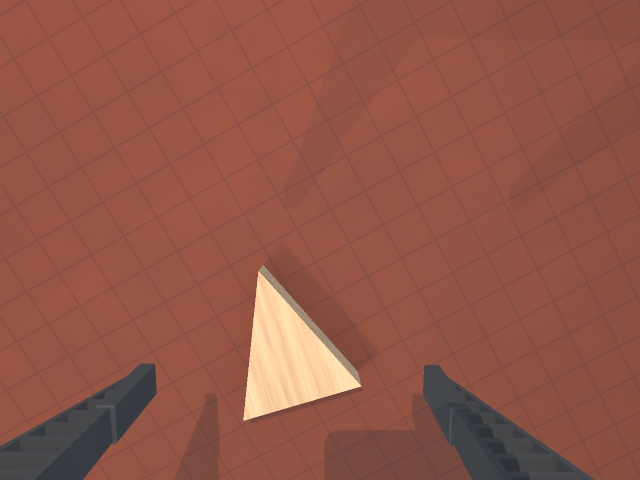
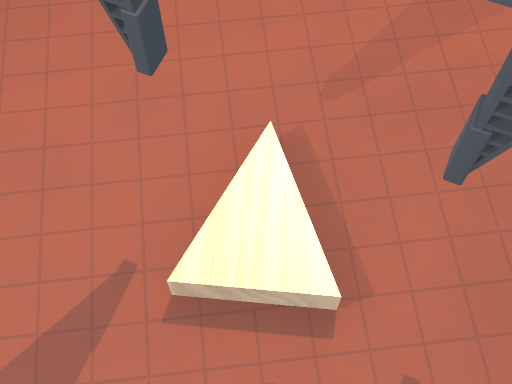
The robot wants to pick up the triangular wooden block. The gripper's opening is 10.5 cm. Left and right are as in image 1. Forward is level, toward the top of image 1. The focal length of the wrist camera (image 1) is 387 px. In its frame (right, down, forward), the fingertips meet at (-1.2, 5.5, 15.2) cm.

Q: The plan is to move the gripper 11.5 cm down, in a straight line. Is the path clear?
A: No

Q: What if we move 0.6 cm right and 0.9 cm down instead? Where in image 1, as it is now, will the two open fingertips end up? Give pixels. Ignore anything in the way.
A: (178, 369) and (430, 370)

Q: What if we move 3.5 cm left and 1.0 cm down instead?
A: (82, 368) and (334, 369)

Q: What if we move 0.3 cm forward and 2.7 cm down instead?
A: (180, 345) and (407, 346)

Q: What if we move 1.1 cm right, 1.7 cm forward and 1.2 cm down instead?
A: (192, 325) and (442, 327)
